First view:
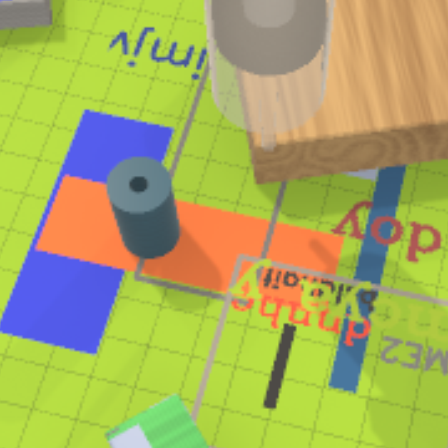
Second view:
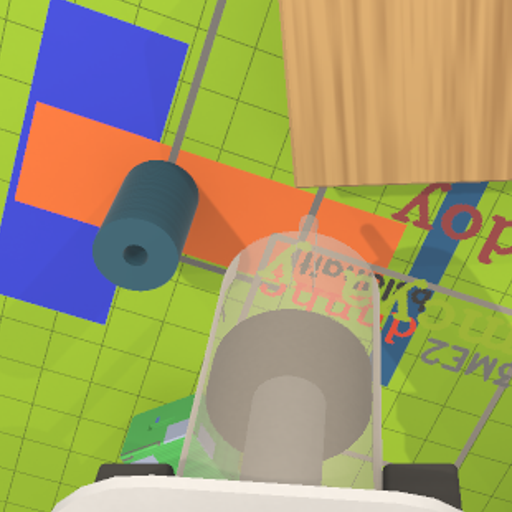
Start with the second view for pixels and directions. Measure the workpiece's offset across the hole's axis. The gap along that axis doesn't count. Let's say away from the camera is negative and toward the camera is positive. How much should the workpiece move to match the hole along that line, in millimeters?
-15.3 mm
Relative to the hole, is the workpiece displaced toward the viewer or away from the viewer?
Toward the viewer
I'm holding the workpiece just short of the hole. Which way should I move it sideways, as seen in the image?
Left.
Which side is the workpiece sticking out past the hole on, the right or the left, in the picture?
right
